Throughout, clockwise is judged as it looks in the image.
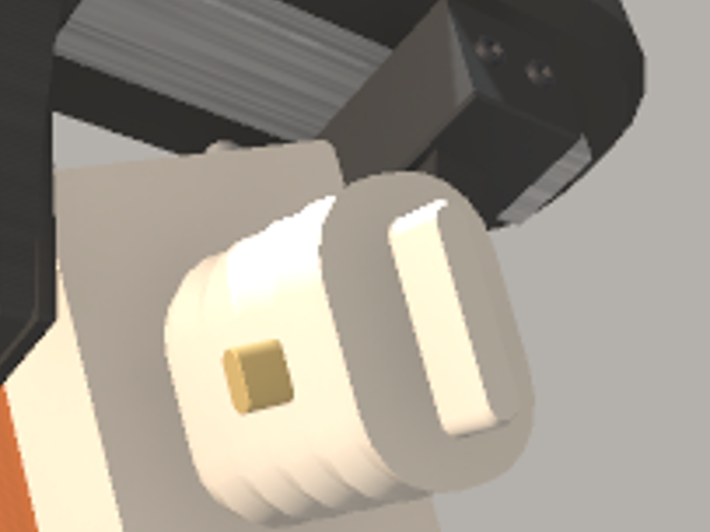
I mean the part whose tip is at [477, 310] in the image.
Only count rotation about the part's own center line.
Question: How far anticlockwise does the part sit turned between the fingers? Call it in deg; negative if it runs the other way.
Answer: 24
